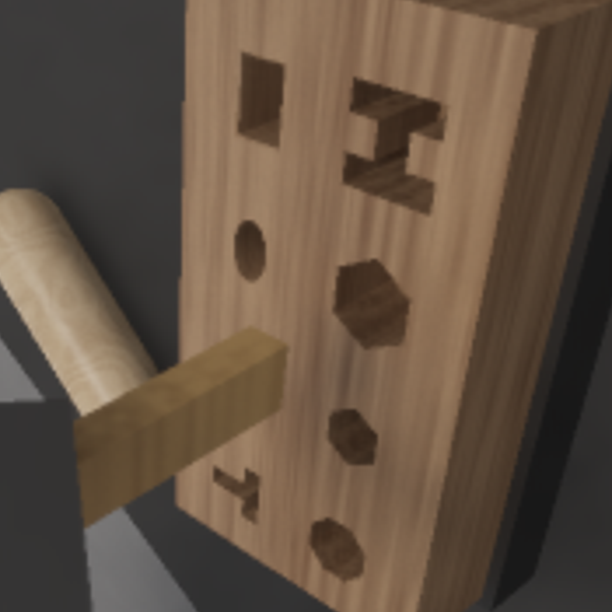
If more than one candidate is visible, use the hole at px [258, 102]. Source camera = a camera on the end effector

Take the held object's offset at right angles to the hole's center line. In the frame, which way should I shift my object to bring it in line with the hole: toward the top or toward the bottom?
top
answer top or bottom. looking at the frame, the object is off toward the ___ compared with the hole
bottom
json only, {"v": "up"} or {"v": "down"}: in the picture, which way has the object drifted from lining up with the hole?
{"v": "down"}
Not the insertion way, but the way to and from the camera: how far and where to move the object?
2.1 mm farther from the camera
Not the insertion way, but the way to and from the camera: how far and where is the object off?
2.1 mm too close to the camera
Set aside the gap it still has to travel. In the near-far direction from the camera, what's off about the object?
It's too near the camera.
